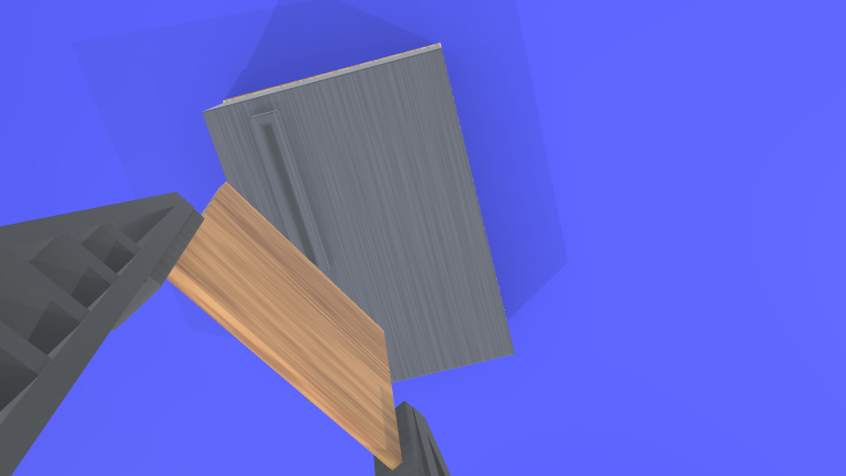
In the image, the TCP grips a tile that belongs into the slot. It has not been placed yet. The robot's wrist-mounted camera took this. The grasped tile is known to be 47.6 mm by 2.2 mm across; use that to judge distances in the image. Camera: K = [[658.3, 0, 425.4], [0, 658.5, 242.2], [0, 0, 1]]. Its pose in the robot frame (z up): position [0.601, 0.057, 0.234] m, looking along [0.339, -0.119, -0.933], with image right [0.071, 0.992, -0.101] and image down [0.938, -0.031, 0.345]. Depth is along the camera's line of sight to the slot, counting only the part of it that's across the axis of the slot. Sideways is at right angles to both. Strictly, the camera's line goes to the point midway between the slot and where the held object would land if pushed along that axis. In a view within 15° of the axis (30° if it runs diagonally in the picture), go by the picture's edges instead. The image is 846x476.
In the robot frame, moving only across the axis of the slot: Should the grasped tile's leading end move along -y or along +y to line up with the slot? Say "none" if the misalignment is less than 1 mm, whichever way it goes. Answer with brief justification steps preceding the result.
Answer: Move right ≈ -12.0 mm, along [0.60, 0.80, -0.08]
Move farther from the camera ≈ 12.9 mm, along [0.80, -0.59, 0.08]
y: -12.0 × 0.8 + 12.9 × -0.59 = -17.2 mm
=> -y
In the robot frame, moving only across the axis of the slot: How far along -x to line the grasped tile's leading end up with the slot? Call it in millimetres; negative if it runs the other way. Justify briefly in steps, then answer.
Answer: Move right ≈ -12.0 mm, along [0.60, 0.80, -0.08]
Move farther from the camera ≈ 12.9 mm, along [0.80, -0.59, 0.08]
x: -12.0 × 0.6 + 12.9 × 0.8 = 3.1 mm
=> -3.1
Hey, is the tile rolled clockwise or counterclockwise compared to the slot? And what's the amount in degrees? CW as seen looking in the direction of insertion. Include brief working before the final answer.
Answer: Across its leading end, its midline runs from (222, 184) to (380, 333)
Matched to the slot, that would run from (269, 158) to (338, 356)
So it's rolled about 27° counterclockwise
=> counterclockwise, 27°
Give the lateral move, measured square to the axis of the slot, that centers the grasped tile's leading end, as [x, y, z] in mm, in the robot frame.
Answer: [3.3, -17.2, 2.0]
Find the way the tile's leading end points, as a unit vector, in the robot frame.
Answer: [0.00, -0.22, -0.97]
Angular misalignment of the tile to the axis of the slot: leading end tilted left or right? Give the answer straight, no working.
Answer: left
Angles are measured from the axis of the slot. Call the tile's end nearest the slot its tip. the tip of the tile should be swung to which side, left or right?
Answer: right
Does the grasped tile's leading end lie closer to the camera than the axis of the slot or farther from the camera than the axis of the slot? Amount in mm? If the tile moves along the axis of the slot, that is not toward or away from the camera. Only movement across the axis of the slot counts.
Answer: closer, 12.9 mm
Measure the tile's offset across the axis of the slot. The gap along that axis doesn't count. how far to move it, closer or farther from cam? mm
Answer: farther, 12.9 mm
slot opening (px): (289, 198)
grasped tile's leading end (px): (305, 263)
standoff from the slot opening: 72.1 mm
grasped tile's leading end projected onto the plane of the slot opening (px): (342, 184)
